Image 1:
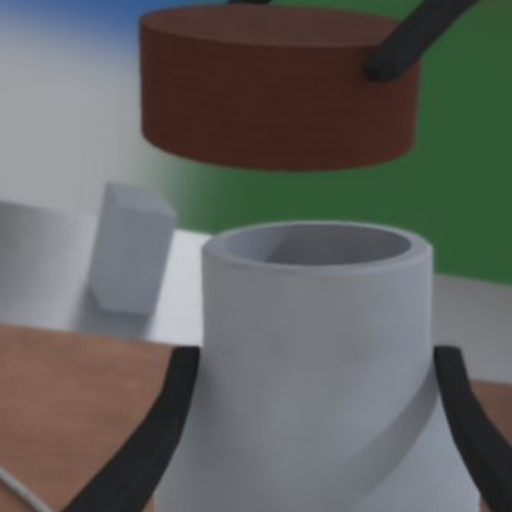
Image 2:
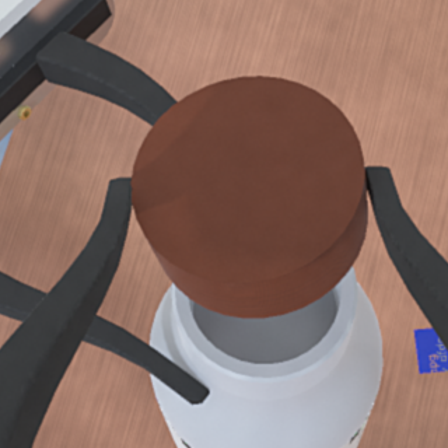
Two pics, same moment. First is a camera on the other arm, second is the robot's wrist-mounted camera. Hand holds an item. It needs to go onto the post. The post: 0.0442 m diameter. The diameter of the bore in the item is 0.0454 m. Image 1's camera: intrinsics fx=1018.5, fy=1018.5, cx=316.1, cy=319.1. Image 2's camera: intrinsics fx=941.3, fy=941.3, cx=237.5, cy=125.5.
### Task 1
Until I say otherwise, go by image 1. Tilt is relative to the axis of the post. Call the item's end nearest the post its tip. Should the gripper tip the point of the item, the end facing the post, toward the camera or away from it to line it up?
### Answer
Toward the camera
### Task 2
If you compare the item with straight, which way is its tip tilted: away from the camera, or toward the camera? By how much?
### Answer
Away from the camera, 7 degrees
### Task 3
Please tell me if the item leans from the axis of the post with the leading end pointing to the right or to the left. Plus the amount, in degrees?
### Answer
left, 3°
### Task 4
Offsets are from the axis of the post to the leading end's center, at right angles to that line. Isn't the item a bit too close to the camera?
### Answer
Yes
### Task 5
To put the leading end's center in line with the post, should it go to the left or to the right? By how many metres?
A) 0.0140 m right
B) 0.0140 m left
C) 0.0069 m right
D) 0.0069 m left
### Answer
C
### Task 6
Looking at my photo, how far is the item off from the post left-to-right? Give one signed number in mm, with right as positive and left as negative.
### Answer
-6.9 mm
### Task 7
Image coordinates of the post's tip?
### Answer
(316, 242)
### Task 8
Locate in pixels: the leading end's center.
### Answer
(278, 134)
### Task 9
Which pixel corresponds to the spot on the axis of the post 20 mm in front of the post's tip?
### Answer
(316, 137)
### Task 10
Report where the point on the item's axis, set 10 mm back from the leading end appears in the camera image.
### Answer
(280, 78)
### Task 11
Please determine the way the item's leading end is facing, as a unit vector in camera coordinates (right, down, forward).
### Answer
[-0.05, 0.91, 0.41]
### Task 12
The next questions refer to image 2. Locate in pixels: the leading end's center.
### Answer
(258, 215)
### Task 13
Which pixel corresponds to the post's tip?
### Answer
(264, 288)
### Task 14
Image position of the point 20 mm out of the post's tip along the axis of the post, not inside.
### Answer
(263, 256)
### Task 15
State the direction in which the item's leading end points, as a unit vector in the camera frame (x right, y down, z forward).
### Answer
[0.16, 0.53, 0.83]
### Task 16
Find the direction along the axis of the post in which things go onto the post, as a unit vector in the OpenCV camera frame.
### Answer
[0.03, 0.50, 0.87]
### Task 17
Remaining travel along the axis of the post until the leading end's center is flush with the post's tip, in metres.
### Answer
0.0212 m
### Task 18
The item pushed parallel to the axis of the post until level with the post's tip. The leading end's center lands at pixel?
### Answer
(259, 251)
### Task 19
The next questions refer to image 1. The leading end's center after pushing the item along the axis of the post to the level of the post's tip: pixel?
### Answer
(280, 250)
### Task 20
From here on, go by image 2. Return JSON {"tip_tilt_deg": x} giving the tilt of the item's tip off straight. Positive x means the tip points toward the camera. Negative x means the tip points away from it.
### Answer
{"tip_tilt_deg": 2}
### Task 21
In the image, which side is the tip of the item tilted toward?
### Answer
Right
